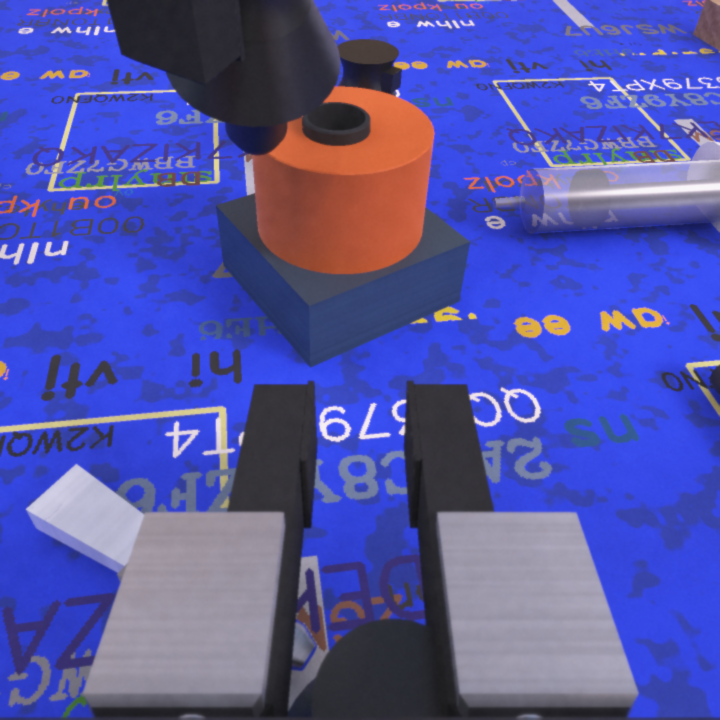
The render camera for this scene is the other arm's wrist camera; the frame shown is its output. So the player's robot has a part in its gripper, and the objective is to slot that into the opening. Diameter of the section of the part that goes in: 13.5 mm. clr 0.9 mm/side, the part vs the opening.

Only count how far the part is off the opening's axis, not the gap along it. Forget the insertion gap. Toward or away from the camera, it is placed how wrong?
Too much toward the camera

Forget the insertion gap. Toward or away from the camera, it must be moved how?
Away from the camera

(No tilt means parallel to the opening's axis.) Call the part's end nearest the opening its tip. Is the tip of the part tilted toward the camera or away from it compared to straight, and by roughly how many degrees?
Away from the camera, 22°

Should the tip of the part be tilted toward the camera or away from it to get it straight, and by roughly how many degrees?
Toward the camera, 22°

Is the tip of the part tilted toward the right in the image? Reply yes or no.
no

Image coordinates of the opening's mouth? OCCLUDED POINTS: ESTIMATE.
(336, 116)

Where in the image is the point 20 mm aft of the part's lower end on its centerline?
(253, 67)

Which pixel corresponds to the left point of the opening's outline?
(307, 116)

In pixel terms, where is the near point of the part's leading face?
(256, 155)

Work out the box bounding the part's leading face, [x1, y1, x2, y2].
[234, 119, 279, 155]

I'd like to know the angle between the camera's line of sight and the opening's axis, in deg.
64

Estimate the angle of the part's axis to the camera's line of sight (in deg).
41

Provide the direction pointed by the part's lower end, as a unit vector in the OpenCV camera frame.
[-0.11, 0.38, 0.92]

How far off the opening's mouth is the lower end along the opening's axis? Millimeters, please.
8.4 mm

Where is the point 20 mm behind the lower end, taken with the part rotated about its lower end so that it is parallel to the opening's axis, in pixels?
(250, 45)

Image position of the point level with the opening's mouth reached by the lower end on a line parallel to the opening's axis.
(259, 171)
